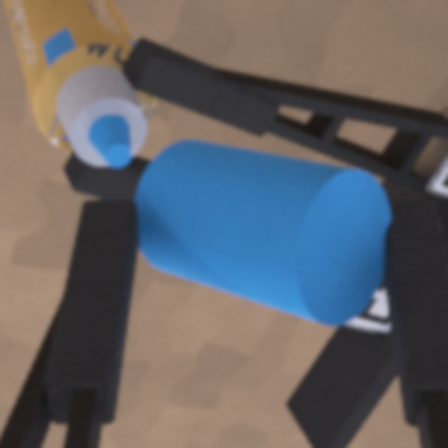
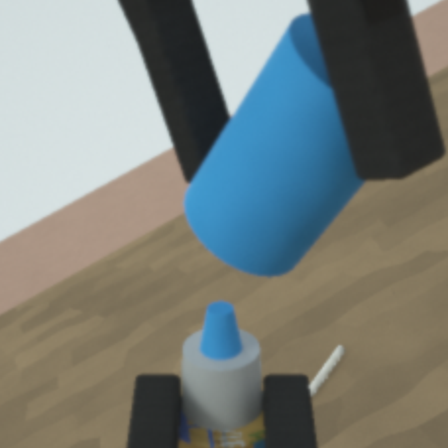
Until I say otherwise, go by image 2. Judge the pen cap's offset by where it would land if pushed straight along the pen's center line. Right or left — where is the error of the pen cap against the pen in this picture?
Right
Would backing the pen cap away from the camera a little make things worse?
No
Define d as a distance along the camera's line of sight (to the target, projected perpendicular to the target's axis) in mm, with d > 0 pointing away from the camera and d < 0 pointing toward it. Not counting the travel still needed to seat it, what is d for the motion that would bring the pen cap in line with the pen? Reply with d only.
5.0
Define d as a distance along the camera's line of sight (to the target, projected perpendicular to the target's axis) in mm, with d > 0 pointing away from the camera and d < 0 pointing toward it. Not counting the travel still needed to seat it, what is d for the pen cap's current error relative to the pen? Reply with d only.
-5.0
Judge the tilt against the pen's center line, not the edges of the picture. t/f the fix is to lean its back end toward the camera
false
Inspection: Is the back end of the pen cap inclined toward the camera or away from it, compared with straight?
The back end is inclined 18° toward the camera.
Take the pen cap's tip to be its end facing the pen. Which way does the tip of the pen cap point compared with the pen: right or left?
Left
